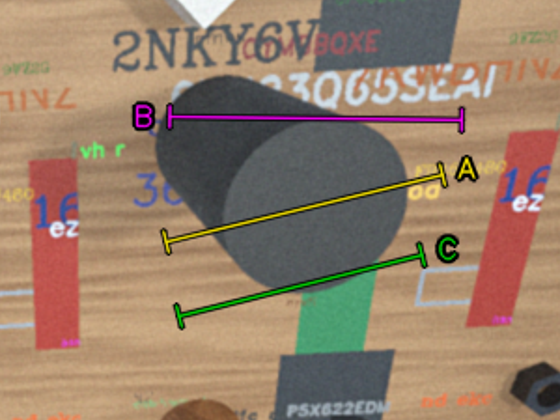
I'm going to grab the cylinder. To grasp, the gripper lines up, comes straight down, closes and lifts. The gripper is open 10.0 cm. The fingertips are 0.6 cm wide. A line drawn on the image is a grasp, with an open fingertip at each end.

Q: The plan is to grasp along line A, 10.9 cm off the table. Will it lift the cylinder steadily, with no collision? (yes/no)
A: yes
